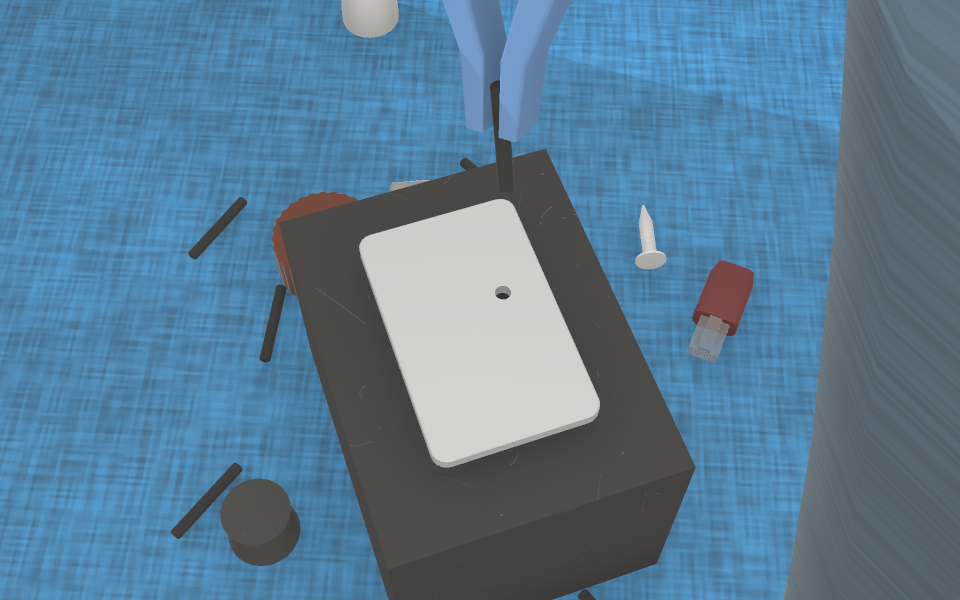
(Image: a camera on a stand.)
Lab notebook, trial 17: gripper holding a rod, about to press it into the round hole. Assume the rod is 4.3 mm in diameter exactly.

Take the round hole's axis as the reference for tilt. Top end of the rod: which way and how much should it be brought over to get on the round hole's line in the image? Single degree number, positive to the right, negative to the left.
5°

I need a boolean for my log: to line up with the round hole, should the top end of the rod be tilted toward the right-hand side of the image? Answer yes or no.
yes

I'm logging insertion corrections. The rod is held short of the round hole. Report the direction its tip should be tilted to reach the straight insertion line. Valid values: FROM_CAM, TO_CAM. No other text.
FROM_CAM
